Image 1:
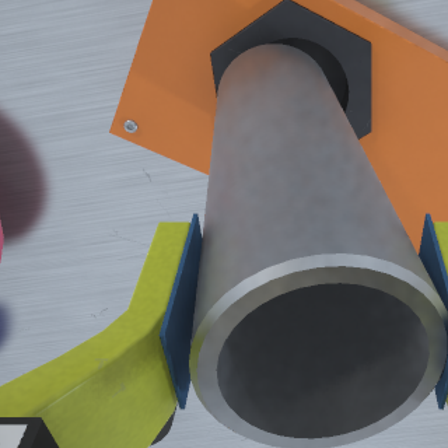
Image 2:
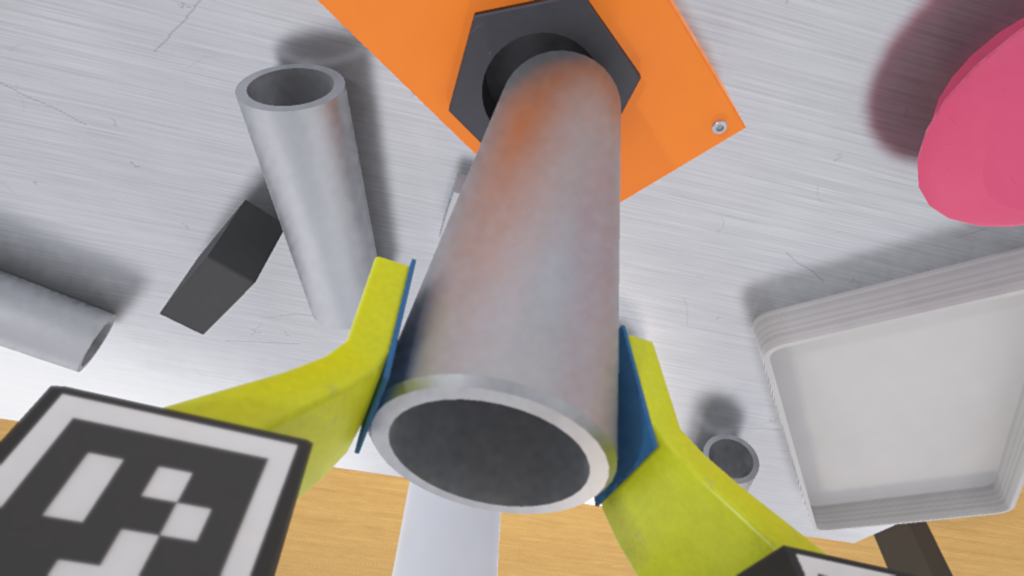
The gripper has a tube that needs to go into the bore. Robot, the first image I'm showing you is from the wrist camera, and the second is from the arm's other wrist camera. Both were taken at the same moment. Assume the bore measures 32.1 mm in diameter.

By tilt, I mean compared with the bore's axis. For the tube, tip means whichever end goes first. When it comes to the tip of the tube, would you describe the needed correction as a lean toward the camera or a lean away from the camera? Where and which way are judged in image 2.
Toward

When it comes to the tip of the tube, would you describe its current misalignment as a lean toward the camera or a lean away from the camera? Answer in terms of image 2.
Away

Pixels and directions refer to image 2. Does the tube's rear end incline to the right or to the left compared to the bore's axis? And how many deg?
left, 6 degrees

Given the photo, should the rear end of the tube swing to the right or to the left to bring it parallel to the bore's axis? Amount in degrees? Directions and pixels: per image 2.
right, 6 degrees

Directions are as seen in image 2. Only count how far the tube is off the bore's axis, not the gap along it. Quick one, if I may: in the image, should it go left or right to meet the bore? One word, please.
left

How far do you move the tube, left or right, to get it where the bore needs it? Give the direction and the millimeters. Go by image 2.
4.7 mm left

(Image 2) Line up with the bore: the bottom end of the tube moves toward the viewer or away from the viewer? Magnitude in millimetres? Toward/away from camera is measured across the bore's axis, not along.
toward, 2.3 mm

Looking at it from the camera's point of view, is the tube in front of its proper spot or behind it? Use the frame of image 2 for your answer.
behind
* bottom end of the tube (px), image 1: [274, 101]
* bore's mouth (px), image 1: [293, 94]
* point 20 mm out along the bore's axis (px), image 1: [291, 118]
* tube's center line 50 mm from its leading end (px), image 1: [289, 181]
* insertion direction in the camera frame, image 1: [0.00, -0.49, 0.87]
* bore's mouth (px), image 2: [541, 95]
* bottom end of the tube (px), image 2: [559, 113]
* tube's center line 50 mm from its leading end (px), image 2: [535, 226]
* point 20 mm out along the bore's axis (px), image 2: [540, 133]
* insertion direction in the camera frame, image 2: [0.06, -0.72, 0.69]
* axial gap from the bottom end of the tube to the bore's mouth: 6.0 mm
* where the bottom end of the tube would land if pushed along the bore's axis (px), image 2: [559, 102]
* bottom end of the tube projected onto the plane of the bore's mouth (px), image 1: [275, 94]

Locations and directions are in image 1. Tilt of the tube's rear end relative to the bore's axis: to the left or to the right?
right

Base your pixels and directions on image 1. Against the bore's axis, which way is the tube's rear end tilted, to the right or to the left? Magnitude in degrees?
right, 7 degrees
